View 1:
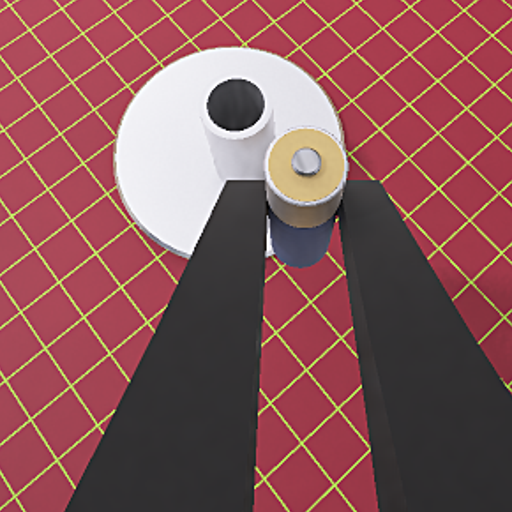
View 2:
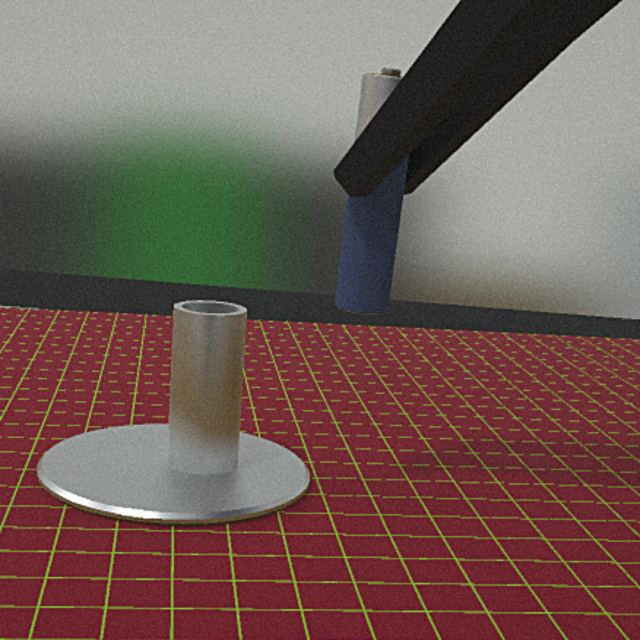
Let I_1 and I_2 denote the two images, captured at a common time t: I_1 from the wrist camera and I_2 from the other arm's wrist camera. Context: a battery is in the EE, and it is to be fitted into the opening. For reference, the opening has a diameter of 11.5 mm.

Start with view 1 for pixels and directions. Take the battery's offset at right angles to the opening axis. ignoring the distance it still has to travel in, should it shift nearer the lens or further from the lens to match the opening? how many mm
further from the lens, 29 mm
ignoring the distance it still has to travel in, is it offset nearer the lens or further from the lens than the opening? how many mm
nearer the lens, 29 mm
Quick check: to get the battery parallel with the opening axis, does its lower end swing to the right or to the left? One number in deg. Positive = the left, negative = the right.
0
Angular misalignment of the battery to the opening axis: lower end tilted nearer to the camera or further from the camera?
Further
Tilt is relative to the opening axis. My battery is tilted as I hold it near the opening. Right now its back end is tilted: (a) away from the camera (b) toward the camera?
b
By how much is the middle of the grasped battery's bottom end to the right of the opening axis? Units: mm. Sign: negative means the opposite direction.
9
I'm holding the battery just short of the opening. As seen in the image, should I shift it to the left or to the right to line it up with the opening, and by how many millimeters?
To the left, 9 mm
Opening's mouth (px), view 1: (235, 104)
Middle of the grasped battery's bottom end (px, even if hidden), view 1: (300, 238)
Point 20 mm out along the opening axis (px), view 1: (227, 57)
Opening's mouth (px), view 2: (210, 307)
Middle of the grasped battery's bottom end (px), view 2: (361, 309)
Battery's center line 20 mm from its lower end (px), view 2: (374, 206)
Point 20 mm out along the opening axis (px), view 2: (215, 207)
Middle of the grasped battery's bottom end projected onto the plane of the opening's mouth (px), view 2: (360, 323)
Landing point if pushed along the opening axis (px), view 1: (299, 242)
